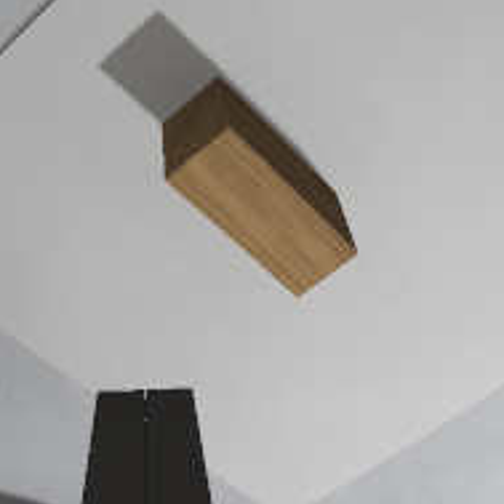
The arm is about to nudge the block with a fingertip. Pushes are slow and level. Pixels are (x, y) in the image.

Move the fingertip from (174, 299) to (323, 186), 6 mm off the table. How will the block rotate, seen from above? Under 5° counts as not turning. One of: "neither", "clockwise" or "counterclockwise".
counterclockwise
